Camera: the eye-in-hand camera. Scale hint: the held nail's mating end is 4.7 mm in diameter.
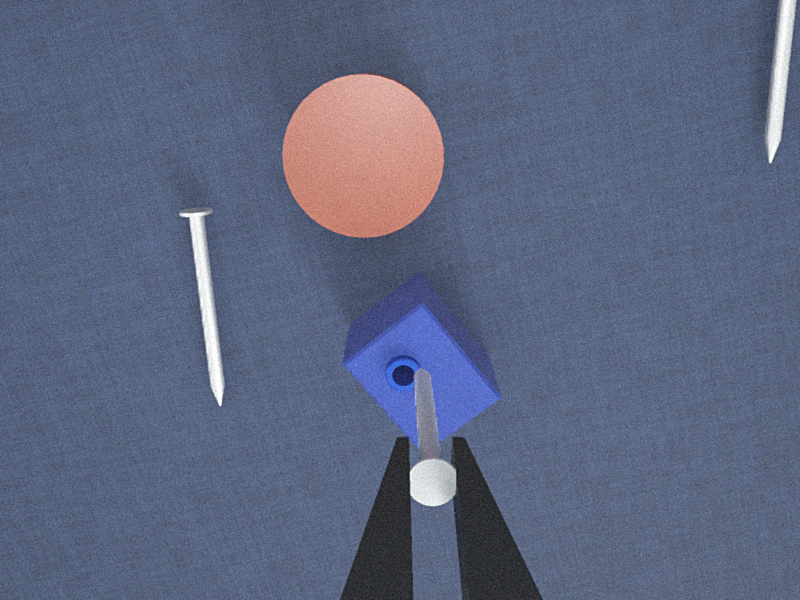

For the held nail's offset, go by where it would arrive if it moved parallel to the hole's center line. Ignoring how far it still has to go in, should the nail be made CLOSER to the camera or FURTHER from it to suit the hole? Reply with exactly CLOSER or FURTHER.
FURTHER
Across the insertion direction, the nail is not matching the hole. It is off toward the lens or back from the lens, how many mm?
Toward the lens, 3.2 mm.
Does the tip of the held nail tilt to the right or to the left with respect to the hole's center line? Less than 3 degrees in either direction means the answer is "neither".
neither
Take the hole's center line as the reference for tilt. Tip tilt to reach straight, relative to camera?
2.2° toward the camera.
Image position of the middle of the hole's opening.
x=403, y=375
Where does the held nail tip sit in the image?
x=421, y=368
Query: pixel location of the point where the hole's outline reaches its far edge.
x=404, y=386
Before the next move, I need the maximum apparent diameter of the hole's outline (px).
23 px
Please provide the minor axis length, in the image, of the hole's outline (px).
21 px
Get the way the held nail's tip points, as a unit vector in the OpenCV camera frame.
[0.00, -0.26, 0.97]
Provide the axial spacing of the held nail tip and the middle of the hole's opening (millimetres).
3.2 mm
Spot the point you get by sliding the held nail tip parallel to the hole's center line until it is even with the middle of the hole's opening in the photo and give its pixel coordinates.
x=421, y=364
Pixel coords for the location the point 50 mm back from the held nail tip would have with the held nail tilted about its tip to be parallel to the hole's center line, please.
x=428, y=454
